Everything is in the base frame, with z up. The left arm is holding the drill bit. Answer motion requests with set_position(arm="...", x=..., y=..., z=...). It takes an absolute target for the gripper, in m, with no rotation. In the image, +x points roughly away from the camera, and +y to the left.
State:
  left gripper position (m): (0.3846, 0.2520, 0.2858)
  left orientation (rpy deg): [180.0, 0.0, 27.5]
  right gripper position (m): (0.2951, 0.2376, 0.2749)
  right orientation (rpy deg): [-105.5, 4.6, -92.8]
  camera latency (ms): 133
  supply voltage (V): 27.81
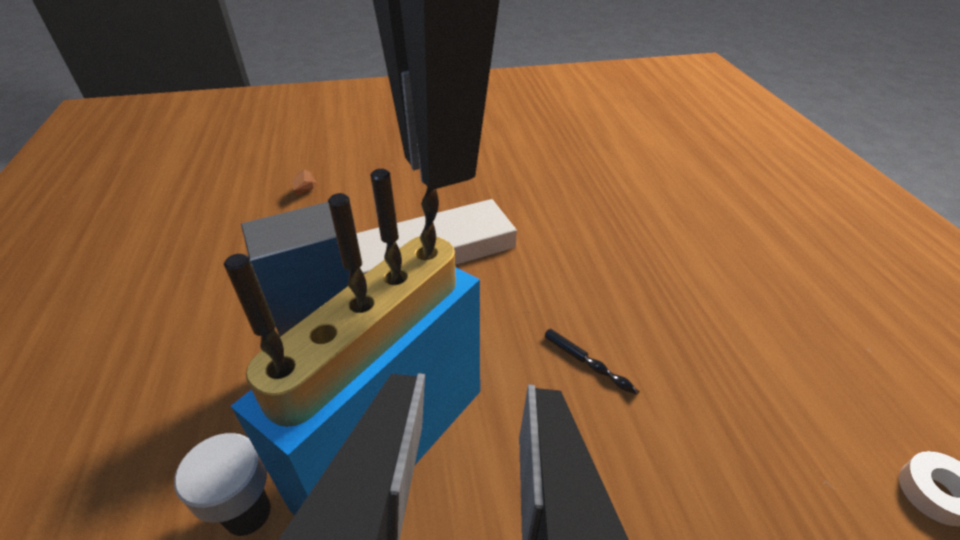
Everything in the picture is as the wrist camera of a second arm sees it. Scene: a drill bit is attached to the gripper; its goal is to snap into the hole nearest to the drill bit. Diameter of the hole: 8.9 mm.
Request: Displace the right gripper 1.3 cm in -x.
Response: set_position(arm="right", x=0.2821, y=0.2376, z=0.2749)
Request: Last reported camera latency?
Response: 133 ms
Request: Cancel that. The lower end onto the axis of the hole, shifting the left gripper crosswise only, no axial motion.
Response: set_position(arm="left", x=0.3868, y=0.2526, z=0.2858)
